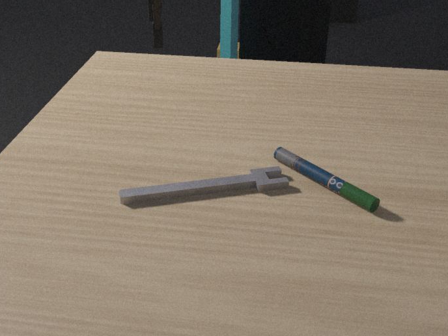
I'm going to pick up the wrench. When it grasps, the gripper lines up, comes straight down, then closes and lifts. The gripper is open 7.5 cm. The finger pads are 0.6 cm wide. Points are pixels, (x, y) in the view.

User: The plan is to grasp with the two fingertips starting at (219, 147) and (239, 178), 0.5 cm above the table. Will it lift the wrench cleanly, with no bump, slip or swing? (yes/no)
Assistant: no
